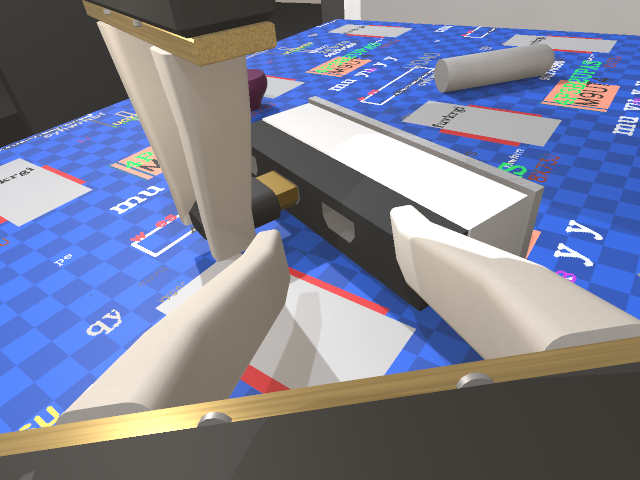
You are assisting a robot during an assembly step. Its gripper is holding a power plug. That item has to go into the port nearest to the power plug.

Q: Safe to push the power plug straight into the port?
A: Yes. It's lined up and straight, so slide it straight in.
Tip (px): (286, 188)
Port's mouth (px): (287, 188)
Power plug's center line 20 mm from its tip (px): (249, 203)
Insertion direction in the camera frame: [0.81, -0.41, 0.42]
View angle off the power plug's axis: 66 degrees
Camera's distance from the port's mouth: 21.3 cm
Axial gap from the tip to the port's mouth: 0.2 mm
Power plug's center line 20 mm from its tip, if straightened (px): (249, 203)
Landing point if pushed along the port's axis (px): (287, 188)
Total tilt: 0 degrees
